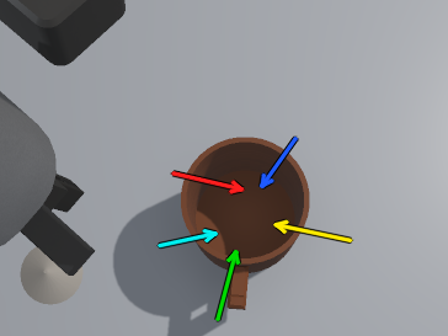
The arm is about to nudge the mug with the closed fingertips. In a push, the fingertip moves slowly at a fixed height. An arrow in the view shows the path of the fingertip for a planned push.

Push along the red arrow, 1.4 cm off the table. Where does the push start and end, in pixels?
From [173, 173] to [241, 189]

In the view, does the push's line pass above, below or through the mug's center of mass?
Above it

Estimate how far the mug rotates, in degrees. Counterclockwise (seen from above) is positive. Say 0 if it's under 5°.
-28
